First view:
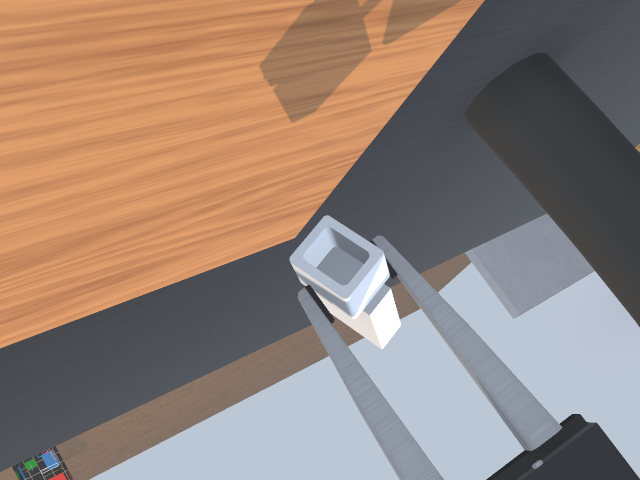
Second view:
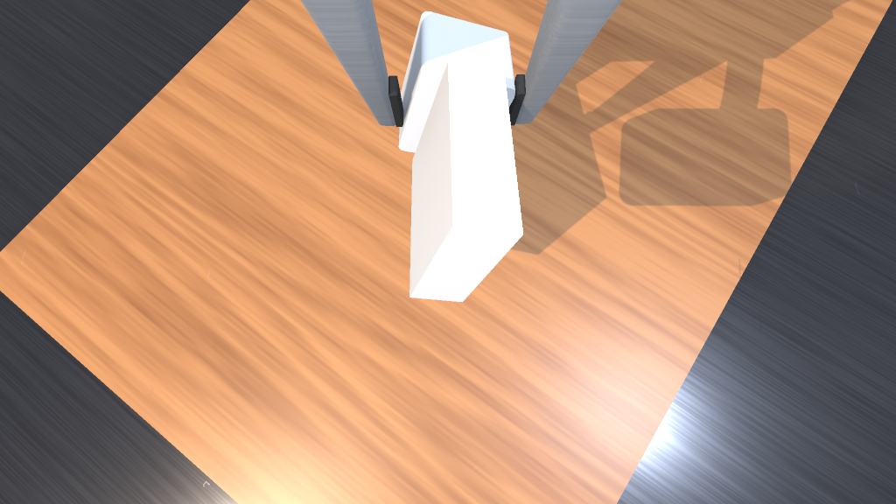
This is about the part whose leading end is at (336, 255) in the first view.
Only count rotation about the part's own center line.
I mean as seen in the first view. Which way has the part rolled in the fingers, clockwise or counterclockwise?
Counterclockwise

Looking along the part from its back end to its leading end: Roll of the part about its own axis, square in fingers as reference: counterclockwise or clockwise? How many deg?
Clockwise, 16.6°

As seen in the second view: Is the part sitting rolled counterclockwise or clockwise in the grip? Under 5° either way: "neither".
Clockwise

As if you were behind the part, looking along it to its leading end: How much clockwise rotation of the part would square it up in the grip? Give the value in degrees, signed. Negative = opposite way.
-16.6
